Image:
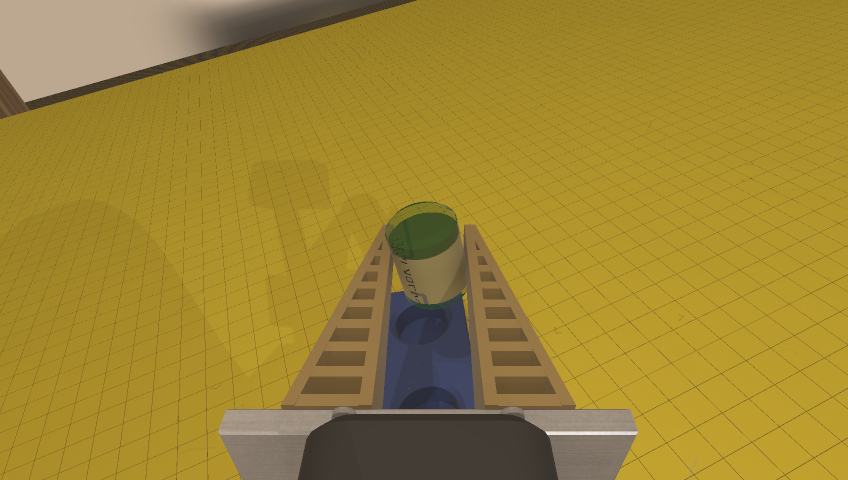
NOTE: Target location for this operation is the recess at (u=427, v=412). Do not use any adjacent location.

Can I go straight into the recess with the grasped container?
No. Shift the grasped container 15.4 mm left and 18.5 mm toward the camera. Then slide it straight in.
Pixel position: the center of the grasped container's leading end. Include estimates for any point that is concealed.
(437, 287)
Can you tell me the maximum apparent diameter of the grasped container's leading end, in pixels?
55 px
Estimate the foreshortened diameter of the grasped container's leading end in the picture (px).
39 px
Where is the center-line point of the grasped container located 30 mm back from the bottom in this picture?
(419, 222)
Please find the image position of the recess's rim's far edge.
(421, 385)
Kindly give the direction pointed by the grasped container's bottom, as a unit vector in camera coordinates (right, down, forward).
[0.20, 0.76, 0.62]
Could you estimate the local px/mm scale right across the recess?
2.7
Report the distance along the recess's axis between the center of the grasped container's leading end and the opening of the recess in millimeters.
43.6 mm
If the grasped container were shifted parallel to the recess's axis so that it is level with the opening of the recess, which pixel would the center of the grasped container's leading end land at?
(454, 362)
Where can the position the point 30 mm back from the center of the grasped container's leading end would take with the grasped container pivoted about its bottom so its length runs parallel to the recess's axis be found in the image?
(423, 221)
